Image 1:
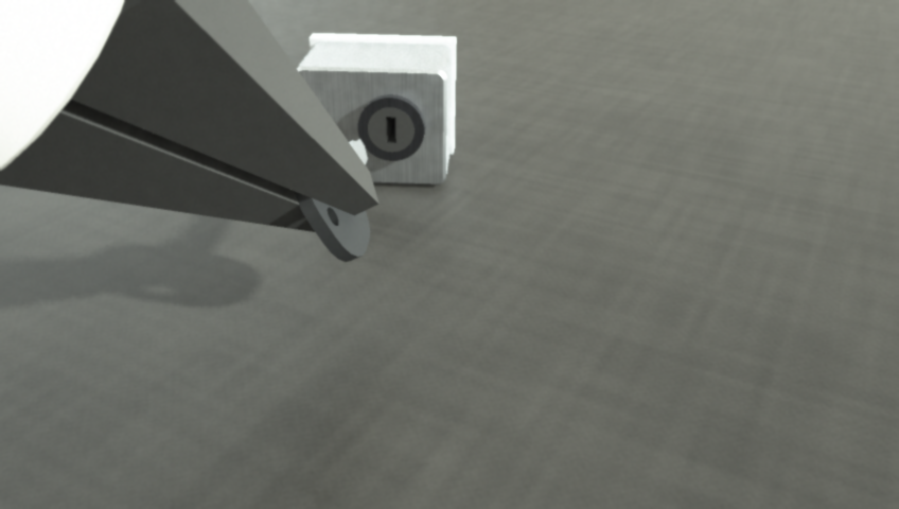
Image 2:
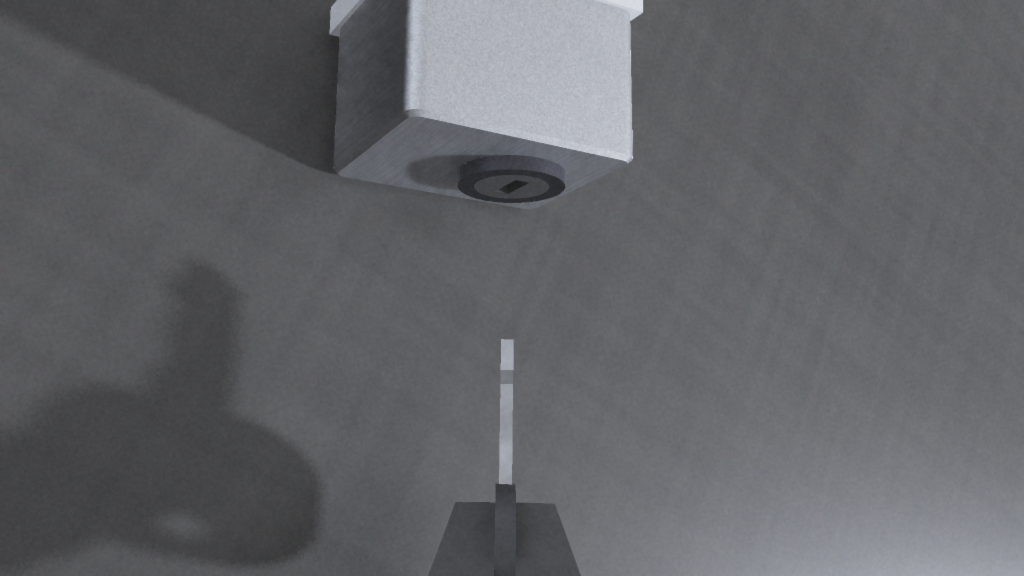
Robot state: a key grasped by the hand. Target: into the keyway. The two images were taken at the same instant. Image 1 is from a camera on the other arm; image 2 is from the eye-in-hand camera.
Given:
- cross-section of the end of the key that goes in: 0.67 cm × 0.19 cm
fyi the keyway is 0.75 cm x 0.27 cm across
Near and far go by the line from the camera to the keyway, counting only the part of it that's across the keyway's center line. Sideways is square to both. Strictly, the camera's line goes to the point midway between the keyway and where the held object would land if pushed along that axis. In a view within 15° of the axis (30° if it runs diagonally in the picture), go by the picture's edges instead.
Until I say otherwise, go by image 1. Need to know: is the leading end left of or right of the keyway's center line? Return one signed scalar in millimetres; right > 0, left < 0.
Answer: -6.4

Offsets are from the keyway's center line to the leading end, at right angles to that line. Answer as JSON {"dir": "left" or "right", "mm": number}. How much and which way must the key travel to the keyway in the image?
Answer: {"dir": "right", "mm": 6.4}

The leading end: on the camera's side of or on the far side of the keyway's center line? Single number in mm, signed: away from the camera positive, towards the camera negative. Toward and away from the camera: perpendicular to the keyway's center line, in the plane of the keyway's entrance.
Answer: -4.7

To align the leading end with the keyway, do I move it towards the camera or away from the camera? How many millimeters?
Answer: Away, 4.7 mm

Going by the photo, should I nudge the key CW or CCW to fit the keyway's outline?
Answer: Nudge it 29.2° CW.
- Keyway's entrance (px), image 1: (391, 130)
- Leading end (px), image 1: (358, 144)
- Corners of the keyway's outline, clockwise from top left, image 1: (385, 116), (395, 116), (396, 143), (386, 142)
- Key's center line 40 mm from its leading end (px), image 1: (326, 220)
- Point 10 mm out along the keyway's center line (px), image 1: (386, 143)
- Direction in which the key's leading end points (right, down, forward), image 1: [0.06, -0.49, 0.87]
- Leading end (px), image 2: (507, 340)
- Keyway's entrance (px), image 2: (511, 187)
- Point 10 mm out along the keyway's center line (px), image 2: (510, 244)
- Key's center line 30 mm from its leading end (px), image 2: (504, 540)
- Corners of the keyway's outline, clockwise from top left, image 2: (493, 191), (515, 179), (529, 182), (507, 194)
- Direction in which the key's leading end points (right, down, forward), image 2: [0.01, -0.98, 0.21]
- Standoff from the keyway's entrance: 27.4 mm
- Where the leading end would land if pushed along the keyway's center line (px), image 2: (508, 171)
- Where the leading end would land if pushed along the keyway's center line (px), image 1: (374, 105)

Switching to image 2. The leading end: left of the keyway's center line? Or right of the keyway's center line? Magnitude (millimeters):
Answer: Left, 0.5 mm
